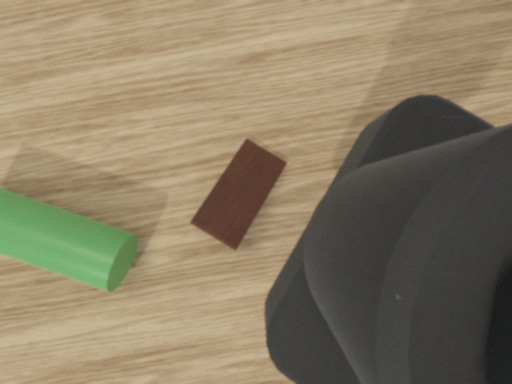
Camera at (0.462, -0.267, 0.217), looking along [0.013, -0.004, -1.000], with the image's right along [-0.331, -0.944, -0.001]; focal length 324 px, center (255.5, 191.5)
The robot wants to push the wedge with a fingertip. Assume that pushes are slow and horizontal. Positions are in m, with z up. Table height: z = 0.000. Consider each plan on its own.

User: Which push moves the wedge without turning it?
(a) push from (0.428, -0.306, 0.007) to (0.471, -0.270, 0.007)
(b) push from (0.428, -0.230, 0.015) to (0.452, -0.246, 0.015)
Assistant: (b)

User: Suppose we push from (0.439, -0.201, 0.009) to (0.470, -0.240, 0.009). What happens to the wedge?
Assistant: It slides, and turns clockwise by about 15° (seen from above).

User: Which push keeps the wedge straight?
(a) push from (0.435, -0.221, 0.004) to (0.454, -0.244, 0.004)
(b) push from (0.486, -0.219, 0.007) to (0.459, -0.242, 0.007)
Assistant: (a)

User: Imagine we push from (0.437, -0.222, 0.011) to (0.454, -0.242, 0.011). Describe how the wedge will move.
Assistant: It slides along with almost no turn.

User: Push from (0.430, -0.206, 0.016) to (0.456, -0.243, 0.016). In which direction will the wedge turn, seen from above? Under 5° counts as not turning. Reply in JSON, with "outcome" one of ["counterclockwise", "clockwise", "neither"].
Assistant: {"outcome": "neither"}
